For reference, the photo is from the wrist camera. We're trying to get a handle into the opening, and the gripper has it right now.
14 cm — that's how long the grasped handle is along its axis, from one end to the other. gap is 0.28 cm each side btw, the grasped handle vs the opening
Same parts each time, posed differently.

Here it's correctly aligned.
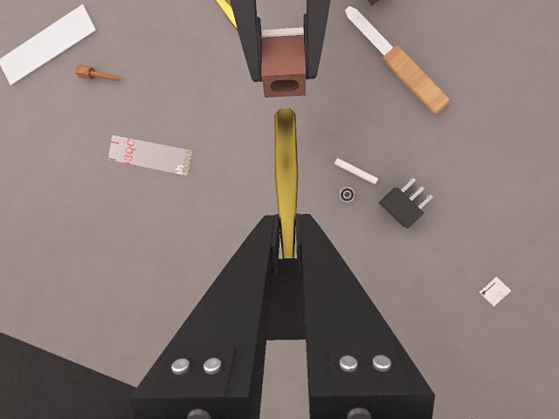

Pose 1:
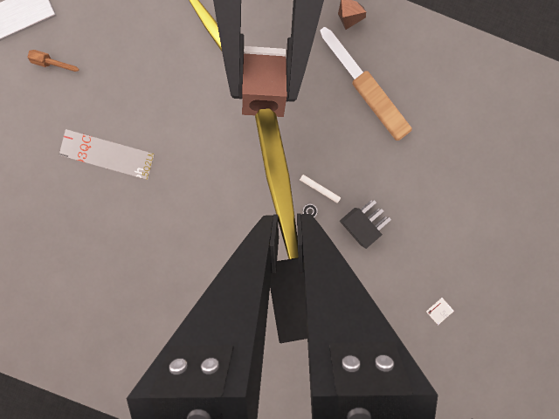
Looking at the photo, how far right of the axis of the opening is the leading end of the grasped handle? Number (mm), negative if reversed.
0.6

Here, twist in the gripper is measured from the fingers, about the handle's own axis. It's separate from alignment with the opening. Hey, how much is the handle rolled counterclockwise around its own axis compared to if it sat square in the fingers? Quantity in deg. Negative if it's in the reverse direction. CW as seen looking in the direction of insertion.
-9

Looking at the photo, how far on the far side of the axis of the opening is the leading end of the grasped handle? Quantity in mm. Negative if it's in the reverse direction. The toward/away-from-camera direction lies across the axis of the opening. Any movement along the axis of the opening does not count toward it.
-5.3

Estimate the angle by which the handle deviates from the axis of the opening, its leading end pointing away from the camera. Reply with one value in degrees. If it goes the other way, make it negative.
0

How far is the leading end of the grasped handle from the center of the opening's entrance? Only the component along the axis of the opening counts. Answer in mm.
8.4 mm

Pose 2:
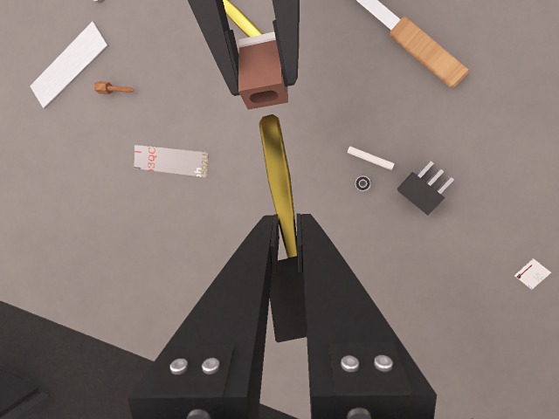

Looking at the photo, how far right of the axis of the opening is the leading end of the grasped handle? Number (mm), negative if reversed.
2.5

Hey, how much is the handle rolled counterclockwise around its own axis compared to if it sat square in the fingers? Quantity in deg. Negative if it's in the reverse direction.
9

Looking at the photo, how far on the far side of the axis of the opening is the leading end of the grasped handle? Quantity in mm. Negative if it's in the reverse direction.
4.9

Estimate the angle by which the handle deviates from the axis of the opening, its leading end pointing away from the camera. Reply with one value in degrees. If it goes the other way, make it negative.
9

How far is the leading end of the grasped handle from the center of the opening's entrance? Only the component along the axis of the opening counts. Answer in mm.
12.0 mm

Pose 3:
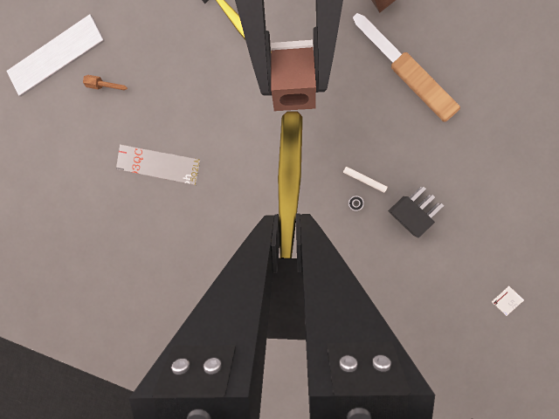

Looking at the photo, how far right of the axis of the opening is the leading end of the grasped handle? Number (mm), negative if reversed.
-1.5

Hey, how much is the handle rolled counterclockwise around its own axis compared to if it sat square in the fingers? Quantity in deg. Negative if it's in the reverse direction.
0

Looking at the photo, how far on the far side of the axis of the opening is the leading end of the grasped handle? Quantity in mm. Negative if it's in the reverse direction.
0.5

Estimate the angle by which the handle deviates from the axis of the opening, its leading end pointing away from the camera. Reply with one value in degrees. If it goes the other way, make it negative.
2

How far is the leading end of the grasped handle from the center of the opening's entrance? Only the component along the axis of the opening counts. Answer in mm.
10.5 mm

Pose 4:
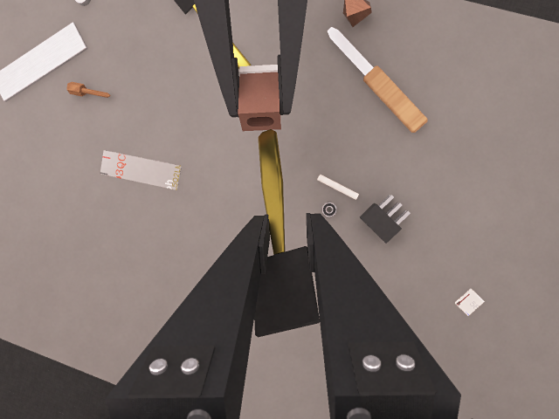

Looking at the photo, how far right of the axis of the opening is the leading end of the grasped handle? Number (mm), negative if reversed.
4.8

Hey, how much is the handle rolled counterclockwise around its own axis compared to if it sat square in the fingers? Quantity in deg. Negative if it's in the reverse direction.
17

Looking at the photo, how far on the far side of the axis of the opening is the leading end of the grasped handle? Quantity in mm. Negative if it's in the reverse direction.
-2.9

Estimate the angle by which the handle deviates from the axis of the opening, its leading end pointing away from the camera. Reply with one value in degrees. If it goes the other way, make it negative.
16

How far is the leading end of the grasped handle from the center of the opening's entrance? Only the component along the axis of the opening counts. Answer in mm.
11.0 mm

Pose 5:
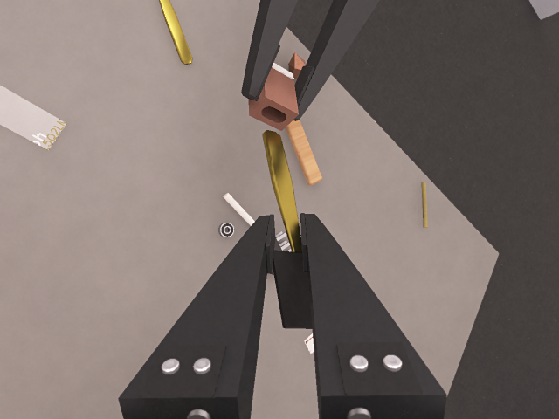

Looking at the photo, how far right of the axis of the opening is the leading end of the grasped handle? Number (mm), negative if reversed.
-3.1

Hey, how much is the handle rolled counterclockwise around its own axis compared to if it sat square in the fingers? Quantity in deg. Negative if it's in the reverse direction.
-26

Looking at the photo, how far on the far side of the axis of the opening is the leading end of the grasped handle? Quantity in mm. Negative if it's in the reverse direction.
3.4

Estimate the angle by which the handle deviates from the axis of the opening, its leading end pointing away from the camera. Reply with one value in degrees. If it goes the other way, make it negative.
8

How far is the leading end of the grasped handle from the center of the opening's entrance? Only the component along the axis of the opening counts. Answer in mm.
13.0 mm
